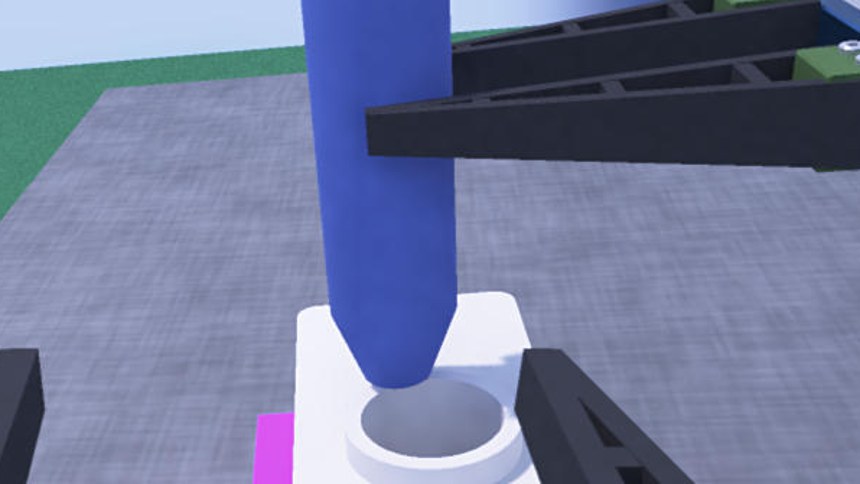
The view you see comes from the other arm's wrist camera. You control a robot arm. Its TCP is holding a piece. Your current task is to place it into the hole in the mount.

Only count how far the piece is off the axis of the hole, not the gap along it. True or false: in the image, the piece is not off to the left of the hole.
False

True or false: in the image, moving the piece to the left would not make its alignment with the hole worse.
False

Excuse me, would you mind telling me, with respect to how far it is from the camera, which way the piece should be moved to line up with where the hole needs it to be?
Nearer the camera

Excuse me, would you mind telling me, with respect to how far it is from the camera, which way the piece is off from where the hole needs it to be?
Too far from the camera
